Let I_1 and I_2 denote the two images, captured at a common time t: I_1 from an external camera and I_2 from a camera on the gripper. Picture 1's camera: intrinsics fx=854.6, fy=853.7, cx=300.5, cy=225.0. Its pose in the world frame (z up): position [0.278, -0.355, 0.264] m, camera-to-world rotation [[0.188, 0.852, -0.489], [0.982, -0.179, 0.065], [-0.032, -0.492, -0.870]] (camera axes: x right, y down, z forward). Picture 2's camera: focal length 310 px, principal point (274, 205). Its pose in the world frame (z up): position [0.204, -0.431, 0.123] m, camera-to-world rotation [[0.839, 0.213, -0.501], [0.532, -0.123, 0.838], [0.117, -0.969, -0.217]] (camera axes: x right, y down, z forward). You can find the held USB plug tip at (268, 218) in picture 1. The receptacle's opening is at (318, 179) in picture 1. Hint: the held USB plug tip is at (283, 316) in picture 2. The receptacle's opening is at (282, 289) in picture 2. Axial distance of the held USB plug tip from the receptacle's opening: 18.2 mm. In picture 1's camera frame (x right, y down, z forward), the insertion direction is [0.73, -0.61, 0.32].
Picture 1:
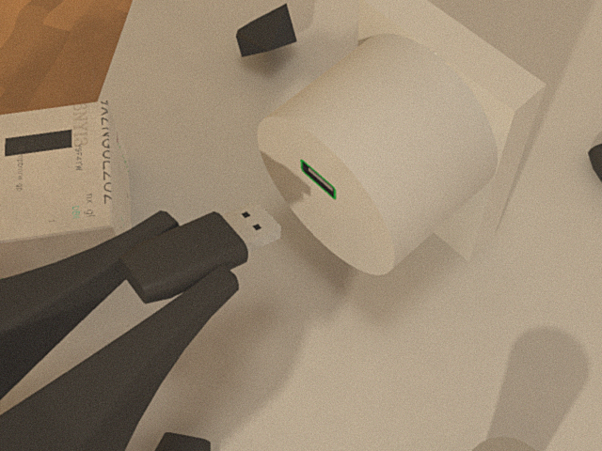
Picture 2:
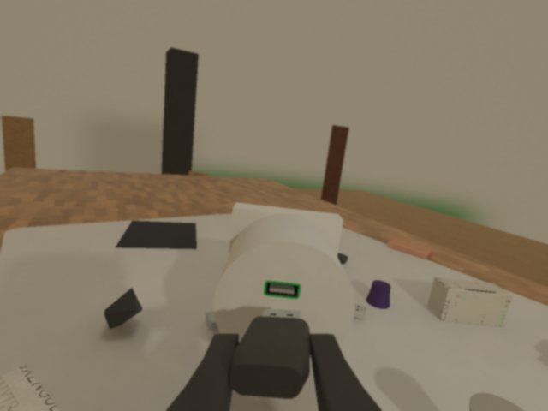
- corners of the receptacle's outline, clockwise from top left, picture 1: (302, 160), (334, 188), (334, 198), (302, 170)
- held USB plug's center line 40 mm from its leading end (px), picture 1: (135, 279)
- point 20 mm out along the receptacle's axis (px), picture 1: (264, 223)
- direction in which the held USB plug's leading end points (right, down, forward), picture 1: [0.80, -0.38, 0.46]
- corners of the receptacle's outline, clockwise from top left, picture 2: (266, 282), (299, 285), (297, 297), (265, 293)
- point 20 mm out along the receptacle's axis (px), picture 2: (283, 319)
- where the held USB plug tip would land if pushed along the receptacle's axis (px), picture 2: (281, 289)
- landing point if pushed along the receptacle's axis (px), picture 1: (317, 178)
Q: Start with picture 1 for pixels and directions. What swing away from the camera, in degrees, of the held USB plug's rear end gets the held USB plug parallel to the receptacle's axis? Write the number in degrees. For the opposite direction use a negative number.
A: 9
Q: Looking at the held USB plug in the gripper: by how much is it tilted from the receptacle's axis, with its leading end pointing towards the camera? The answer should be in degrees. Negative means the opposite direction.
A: -9
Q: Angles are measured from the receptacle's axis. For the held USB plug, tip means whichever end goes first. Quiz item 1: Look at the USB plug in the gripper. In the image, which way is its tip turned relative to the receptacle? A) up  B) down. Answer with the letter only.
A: B
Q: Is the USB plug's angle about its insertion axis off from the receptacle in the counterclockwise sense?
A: Yes.
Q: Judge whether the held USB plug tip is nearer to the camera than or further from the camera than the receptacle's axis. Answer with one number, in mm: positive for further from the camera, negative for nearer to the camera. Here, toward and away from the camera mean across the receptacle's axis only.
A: 0.1
